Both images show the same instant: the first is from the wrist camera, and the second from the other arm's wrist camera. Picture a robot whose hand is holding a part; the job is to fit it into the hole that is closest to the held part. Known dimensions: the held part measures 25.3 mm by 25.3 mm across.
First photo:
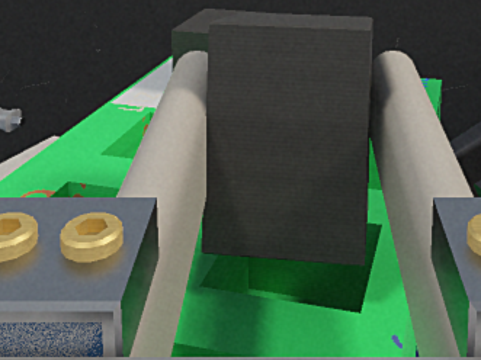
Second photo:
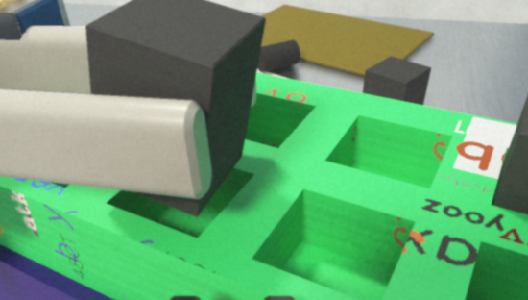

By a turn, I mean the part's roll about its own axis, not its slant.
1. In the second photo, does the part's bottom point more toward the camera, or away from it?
Away

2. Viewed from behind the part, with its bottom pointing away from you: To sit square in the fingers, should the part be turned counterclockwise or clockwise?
Counterclockwise

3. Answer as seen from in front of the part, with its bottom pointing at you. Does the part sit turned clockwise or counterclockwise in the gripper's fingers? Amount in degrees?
6.9° counterclockwise

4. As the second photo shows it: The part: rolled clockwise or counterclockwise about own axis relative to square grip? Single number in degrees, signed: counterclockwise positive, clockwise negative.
-6.9
